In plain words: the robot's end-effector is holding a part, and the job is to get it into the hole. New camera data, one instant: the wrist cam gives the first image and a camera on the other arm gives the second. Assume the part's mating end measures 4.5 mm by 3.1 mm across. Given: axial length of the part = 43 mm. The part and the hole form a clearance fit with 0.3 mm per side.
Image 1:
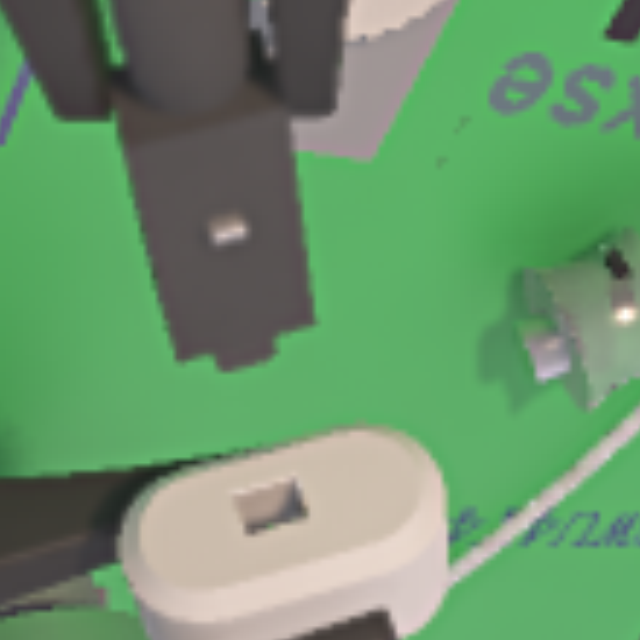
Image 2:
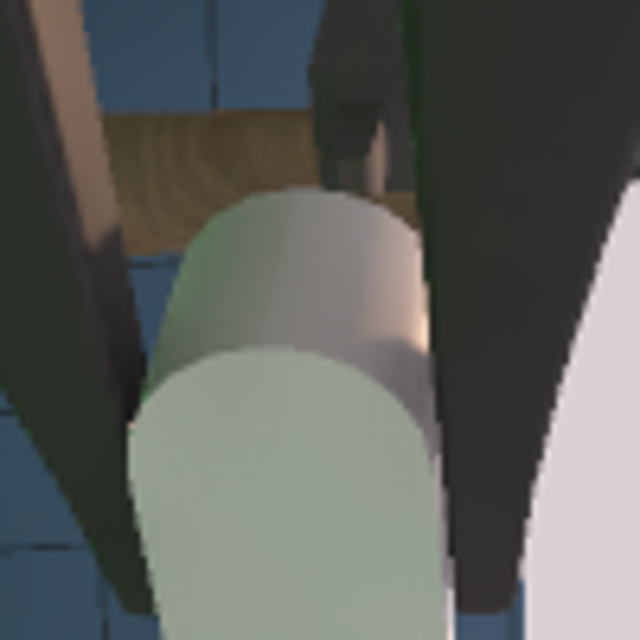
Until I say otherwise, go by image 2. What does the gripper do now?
It's lined up and straight, so guide it straight in.
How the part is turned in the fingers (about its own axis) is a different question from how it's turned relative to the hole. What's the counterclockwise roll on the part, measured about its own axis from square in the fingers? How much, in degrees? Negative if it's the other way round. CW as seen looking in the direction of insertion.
18
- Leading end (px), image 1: (244,356)
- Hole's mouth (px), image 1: (270,505)
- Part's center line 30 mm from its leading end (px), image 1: (191,70)
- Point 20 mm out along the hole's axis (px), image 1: (244,373)
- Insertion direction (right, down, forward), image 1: [0.00, 0.65, 0.76]
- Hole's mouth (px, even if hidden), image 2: (314,376)
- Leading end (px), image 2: (353,178)
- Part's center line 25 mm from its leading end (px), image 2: (385,13)
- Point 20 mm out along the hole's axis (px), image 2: (349,192)
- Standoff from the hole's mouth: 22.2 mm
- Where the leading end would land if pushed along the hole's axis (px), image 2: (315,378)
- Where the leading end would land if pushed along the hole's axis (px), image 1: (272,504)
